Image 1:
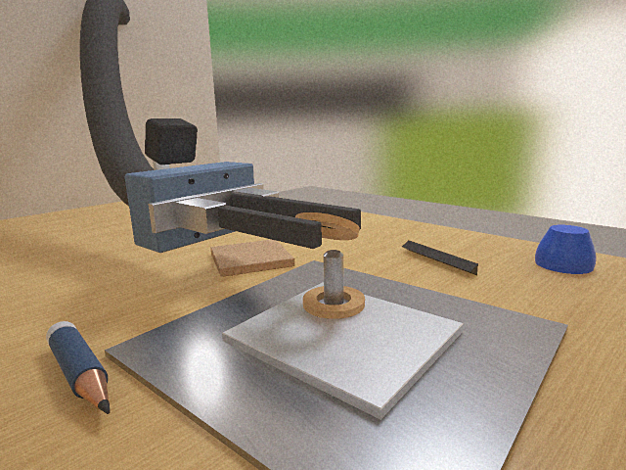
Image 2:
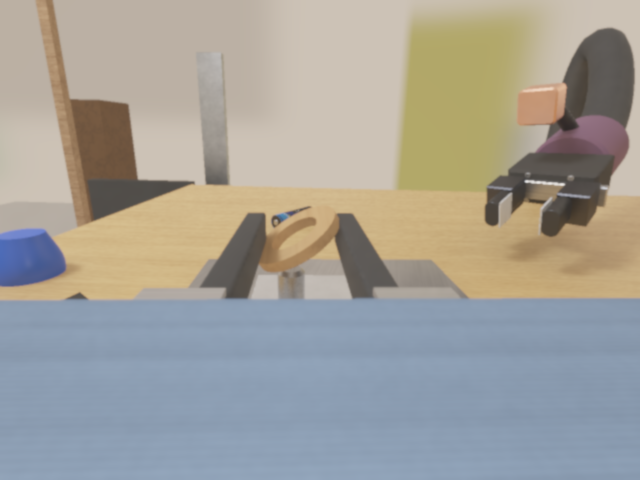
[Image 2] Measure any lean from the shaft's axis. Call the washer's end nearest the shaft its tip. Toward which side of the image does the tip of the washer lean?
Right

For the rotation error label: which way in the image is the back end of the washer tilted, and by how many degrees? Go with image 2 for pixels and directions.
Left, 30°

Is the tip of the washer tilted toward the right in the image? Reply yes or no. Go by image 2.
yes

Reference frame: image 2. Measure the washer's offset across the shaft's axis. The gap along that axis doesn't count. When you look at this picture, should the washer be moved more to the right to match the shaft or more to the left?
left

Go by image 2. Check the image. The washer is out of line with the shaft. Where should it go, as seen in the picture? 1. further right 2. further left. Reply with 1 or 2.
2

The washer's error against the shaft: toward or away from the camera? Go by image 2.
Toward

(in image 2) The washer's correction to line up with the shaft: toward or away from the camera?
Away

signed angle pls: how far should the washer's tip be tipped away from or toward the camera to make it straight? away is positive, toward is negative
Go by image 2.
-9°

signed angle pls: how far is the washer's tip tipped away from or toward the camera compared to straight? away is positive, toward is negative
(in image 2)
+9°
